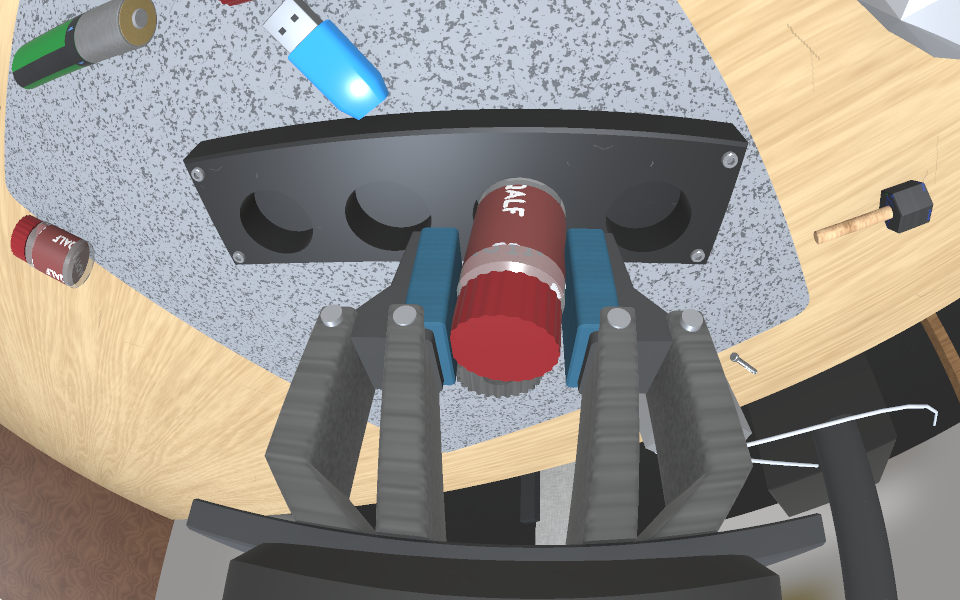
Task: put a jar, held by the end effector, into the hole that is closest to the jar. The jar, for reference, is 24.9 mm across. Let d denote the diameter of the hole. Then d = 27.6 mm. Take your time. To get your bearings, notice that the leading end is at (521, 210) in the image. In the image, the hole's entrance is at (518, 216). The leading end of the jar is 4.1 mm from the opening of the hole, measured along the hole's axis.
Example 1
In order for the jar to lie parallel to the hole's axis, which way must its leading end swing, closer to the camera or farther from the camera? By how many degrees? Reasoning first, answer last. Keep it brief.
Leading end at (521, 210)
30 mm back along its center line: (512, 287)
If it were straight, that would be at (523, 288)
The difference has a component of 0.7 px closer to the camera
At about 2.93 px/mm, that's 0.7 / 2.93 = 0.2 mm
Its back end leans asin(0.2 / 30) = 0° that way
Answer: 0°
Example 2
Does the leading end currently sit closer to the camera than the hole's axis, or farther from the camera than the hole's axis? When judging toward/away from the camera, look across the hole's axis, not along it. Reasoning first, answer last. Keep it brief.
Leading end at (521, 210), hole at (518, 216)
Gap along the axis ≈ 4.1 mm
Pushed straight in, it lands at (521, 202)
Its miss has a component of 13.4 px closer to the camera
Scale that way ≈ 2.72 px/mm
Offset = 13.4 / 2.72 = 4.9 mm
Answer: closer
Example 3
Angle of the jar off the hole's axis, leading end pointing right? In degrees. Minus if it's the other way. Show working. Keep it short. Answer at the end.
Leading end at (521, 210)
30 mm back along its center line: (512, 287)
If it were straight, that would be at (523, 288)
The difference has a component of 11.1 px left
At about 4.26 px/mm, that's 11.1 / 4.26 = 2.6 mm
Its back end leans asin(2.6 / 30) = 5° that way, so its leading end points right
Answer: 5
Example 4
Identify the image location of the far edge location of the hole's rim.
(519, 250)
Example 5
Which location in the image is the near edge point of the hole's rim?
(517, 177)
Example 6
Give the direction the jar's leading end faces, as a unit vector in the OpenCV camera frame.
[0.14, -0.74, 0.66]
